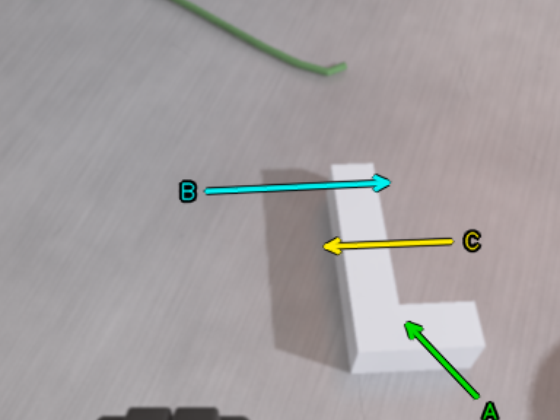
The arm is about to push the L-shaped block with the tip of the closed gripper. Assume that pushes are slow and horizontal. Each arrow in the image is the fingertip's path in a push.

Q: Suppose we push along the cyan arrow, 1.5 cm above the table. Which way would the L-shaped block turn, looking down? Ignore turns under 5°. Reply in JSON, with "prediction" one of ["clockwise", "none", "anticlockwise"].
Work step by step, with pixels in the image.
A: The push goes from [207, 191] to [387, 182].
In the image, it goes mostly right.
The center of mass is at [380, 280]. Projected to the push's height, it's at [382, 274].
The push's line passes above the center of mass.
Pushing right, above the center of mass, turns it clockwise.
Answer: {"prediction": "clockwise"}
